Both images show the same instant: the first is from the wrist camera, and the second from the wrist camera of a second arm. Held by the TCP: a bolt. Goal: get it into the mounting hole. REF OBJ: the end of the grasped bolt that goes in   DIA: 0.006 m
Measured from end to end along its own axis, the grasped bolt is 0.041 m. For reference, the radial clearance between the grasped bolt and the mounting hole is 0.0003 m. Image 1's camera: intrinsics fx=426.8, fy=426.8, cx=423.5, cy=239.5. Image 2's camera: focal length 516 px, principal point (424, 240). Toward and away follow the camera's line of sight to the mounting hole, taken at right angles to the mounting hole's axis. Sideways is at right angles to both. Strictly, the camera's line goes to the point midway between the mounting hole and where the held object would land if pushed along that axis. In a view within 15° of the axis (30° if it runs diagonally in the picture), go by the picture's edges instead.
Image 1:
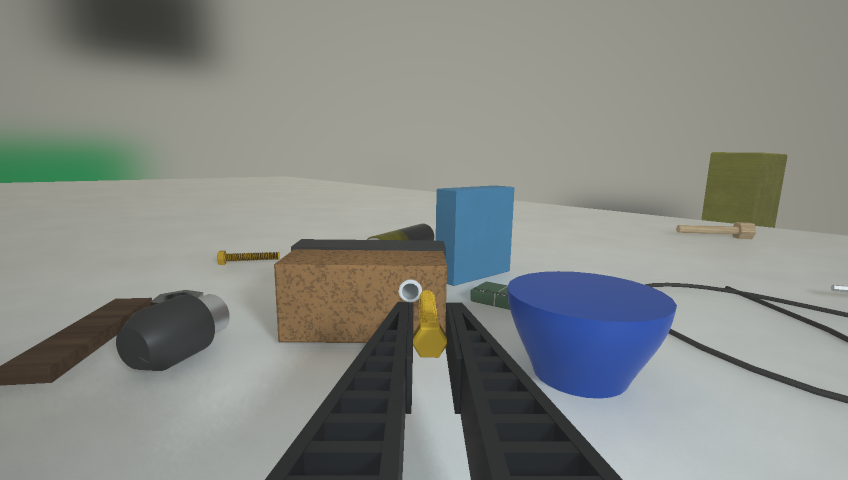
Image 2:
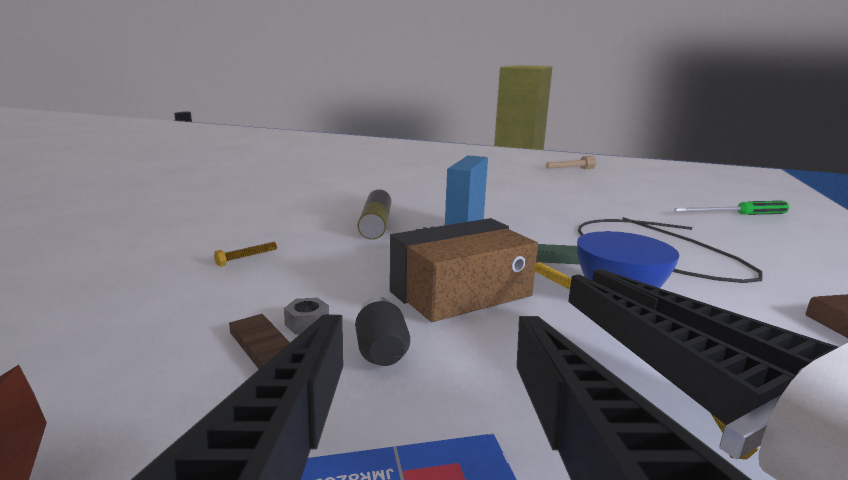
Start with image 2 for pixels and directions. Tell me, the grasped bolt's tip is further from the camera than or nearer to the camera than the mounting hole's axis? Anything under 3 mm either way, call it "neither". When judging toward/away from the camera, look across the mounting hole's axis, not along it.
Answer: Further

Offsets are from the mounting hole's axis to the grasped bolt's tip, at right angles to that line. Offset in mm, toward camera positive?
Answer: -5.4 mm

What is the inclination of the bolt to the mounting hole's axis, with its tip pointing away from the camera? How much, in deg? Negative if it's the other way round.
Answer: 0

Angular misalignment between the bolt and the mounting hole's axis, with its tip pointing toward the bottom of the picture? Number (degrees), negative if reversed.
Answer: 0
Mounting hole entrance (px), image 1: (410, 291)
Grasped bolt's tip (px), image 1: (426, 297)
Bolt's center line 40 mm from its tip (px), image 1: (429, 342)
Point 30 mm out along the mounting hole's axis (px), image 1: (408, 320)
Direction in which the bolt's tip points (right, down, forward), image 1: [-0.01, -0.20, 0.98]
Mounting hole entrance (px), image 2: (519, 264)
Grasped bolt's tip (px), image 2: (537, 267)
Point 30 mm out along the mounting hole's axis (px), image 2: (558, 285)
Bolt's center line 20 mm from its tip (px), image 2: (564, 280)
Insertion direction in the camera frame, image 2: [-0.50, -0.31, 0.81]
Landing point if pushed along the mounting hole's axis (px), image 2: (528, 262)
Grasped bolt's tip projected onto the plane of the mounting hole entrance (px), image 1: (426, 290)

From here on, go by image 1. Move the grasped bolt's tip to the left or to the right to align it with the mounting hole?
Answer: Left

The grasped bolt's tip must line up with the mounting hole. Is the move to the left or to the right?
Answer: Left
